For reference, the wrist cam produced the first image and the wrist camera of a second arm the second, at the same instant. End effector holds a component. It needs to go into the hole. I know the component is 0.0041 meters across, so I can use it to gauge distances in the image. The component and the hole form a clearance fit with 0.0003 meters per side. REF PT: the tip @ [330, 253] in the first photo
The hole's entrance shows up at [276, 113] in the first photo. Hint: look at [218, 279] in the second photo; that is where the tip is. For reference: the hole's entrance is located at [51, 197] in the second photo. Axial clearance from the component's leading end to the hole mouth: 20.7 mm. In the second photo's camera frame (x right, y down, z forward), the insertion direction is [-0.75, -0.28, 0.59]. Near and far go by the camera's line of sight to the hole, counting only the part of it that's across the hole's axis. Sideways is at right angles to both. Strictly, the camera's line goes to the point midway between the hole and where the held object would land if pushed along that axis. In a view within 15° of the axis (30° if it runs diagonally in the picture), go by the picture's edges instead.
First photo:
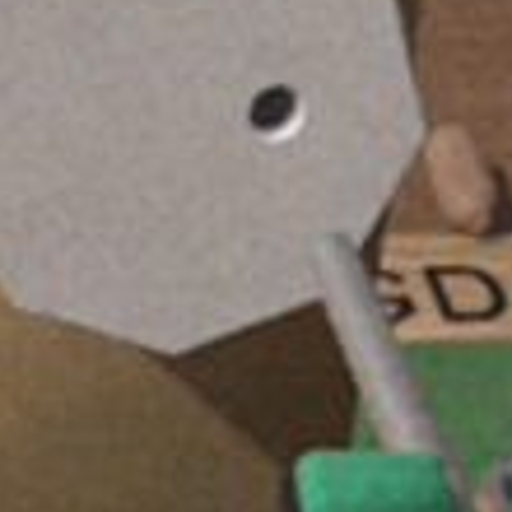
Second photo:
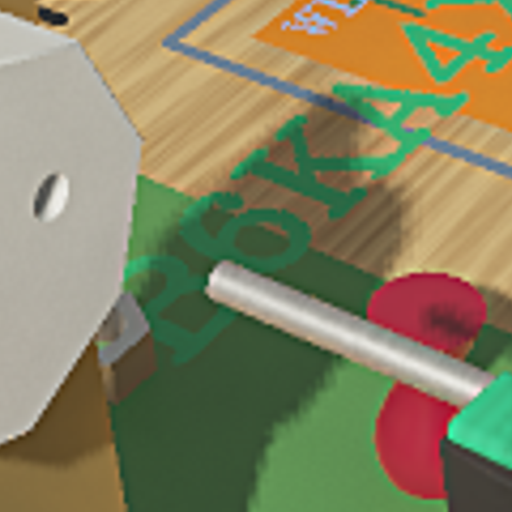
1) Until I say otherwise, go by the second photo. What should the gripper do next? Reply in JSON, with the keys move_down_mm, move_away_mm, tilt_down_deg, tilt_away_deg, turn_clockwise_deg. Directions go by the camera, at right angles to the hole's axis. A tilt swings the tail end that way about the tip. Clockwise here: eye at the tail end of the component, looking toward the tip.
{"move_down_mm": -0.8, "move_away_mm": -3.7, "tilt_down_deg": 0, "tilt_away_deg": -6, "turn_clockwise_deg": 0}
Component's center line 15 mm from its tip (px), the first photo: [378, 362]
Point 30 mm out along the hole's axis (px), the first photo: [334, 275]
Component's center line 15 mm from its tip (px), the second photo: [347, 335]
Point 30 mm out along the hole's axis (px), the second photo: [279, 297]
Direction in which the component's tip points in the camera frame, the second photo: [-0.81, -0.31, 0.50]
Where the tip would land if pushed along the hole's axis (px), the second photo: [66, 212]
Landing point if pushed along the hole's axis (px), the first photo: [291, 146]
